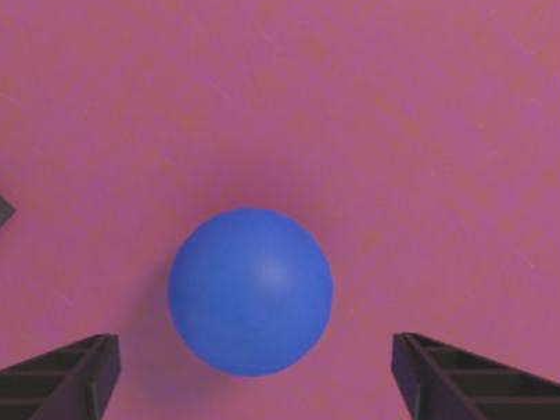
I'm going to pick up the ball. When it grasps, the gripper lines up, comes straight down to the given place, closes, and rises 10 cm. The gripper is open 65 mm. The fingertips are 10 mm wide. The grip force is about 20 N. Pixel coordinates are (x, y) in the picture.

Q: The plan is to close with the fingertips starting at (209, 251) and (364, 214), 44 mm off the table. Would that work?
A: No.
